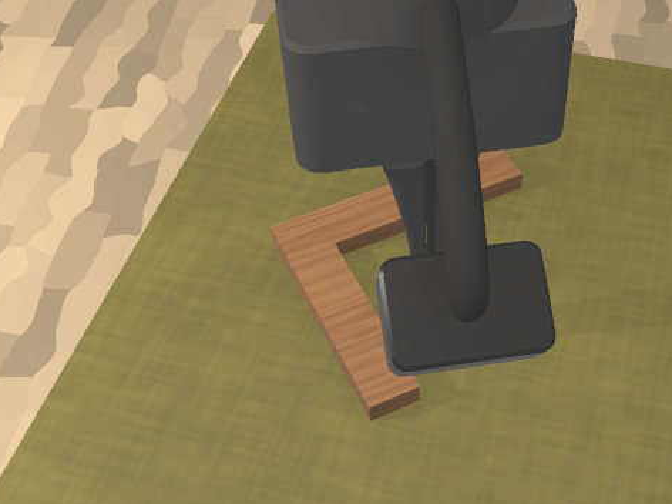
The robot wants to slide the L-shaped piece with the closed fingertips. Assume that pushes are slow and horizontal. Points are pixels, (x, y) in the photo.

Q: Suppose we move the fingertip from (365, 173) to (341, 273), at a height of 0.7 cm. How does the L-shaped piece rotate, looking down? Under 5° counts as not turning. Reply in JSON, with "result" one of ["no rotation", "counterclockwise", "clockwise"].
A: {"result": "counterclockwise"}
